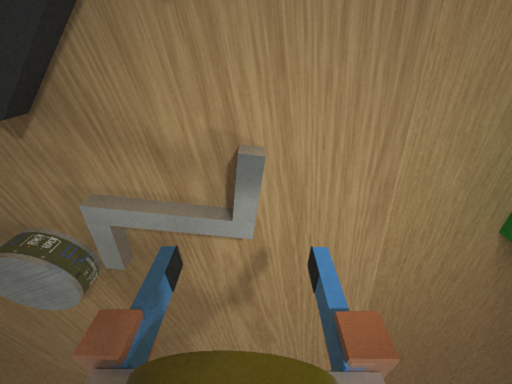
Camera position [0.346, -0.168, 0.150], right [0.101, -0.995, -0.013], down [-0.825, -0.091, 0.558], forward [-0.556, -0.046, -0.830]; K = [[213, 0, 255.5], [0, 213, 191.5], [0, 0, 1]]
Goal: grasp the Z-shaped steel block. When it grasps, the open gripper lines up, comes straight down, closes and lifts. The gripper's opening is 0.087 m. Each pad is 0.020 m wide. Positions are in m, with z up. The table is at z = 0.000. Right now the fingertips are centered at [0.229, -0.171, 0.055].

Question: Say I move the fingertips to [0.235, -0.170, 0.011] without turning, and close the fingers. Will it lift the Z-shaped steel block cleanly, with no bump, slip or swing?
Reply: No.
